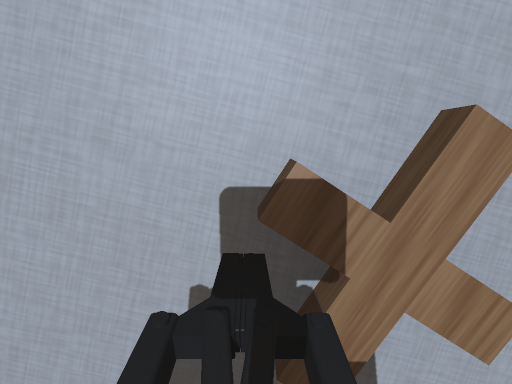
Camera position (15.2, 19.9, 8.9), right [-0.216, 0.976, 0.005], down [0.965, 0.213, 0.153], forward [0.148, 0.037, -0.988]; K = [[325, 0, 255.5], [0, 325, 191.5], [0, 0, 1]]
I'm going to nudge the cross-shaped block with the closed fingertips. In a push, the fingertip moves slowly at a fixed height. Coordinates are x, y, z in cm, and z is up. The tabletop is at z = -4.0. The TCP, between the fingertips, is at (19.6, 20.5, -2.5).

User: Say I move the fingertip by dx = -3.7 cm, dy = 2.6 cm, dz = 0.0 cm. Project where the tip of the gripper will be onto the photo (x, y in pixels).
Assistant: (337, 180)

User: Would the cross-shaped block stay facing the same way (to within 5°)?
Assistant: No.

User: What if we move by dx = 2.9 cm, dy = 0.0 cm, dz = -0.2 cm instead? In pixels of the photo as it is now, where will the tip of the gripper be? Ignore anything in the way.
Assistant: (227, 333)

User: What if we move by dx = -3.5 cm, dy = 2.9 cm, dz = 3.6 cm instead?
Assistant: (385, 208)

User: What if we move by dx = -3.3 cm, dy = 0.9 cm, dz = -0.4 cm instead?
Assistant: (287, 181)

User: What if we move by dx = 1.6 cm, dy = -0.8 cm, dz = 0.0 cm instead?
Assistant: (212, 298)
